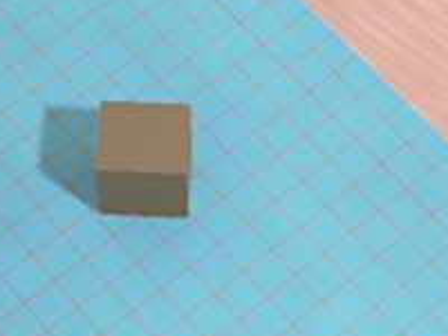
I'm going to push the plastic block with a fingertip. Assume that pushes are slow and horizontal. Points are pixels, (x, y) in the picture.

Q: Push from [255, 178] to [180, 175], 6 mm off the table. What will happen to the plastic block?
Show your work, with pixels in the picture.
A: In the picture, it goes mostly left.
The center of mass is at [145, 160]. Projected to the push's height, it's at [146, 173].
The push's line passes through the center of mass.
Pushing left, through the center of mass, slides it with almost no turn.
Answer: It slides along with almost no turn.
